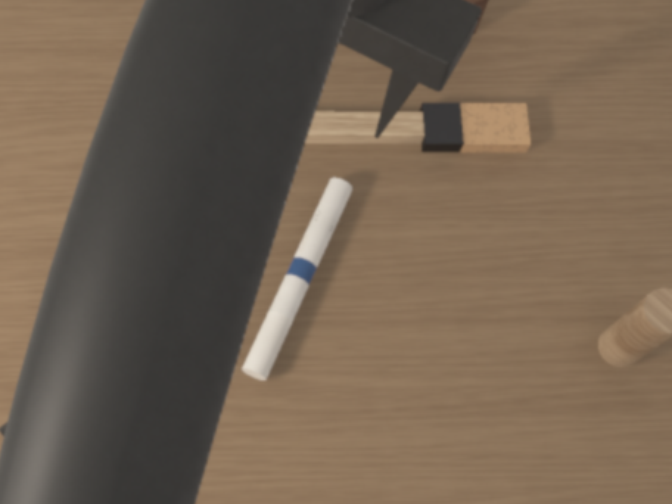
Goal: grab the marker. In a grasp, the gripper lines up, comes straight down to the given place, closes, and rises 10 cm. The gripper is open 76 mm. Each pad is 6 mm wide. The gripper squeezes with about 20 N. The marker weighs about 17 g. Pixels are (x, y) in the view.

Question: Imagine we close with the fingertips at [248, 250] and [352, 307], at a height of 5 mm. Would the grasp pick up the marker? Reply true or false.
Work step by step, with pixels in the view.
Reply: Way in: clear.
The fingers overlap it by 11 mm from their tips.
Width at the pads: 16 mm
Once gripped, the pads press on it about 5° from head-on.
Weight: about 17 g
Center of mass: [298, 276], 0 mm horizontally from the middle of where it's gripped
The pads can hold that.
Answer: true
